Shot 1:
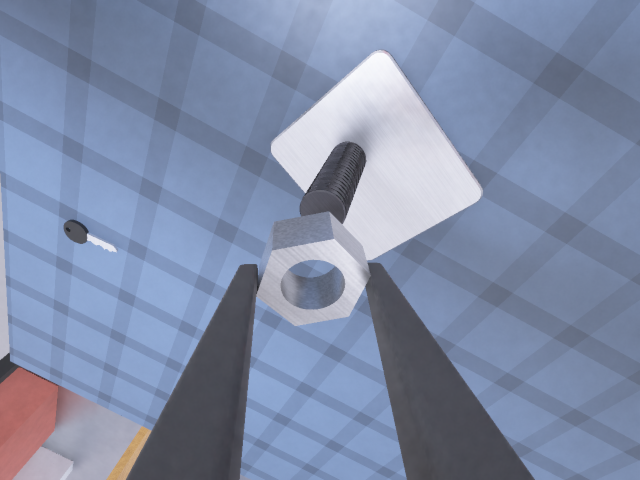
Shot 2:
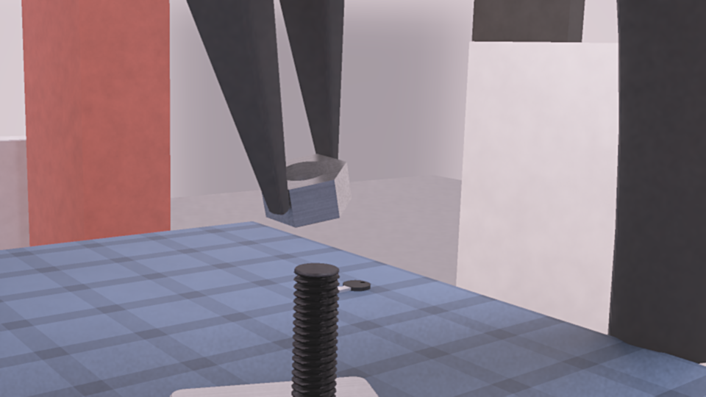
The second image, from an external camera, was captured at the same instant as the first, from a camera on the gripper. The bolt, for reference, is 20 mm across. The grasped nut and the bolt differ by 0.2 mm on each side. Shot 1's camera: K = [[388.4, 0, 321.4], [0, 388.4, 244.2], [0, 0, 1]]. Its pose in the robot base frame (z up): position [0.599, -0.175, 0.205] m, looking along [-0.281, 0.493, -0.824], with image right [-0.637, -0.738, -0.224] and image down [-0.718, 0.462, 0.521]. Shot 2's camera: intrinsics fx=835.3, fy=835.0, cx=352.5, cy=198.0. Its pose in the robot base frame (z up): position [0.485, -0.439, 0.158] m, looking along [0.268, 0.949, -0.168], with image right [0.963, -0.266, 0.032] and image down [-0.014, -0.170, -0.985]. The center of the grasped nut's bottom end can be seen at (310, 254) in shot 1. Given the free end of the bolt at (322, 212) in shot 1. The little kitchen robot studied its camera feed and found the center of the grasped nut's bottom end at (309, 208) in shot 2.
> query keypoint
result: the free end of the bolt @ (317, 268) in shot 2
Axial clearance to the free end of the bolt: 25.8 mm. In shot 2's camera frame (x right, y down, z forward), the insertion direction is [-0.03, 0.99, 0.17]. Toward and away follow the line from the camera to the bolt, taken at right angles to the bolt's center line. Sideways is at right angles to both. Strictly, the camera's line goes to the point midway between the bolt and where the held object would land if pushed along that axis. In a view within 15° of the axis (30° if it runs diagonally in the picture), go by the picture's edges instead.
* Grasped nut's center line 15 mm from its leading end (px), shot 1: (312, 281)
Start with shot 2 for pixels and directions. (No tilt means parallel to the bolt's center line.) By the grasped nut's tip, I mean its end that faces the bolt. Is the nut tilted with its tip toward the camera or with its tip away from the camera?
It's tilted 14° with its tip away from the camera.
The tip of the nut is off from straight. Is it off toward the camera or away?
away
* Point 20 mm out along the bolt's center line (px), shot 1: (309, 237)
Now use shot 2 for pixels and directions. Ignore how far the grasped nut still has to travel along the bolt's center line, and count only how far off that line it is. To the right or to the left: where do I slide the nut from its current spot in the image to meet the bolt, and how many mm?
To the right, 4 mm
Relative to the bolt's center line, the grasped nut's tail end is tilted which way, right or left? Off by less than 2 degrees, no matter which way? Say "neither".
Left
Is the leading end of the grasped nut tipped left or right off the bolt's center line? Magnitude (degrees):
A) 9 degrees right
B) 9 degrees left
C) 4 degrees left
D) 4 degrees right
A
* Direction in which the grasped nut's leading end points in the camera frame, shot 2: [0.12, 0.91, 0.41]
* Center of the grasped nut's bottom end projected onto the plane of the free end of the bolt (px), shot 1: (326, 220)
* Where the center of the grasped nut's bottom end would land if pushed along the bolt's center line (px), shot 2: (307, 267)
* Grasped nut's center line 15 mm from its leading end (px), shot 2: (304, 175)
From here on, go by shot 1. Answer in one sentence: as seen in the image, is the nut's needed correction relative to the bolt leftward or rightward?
Its needed correction is leftward.
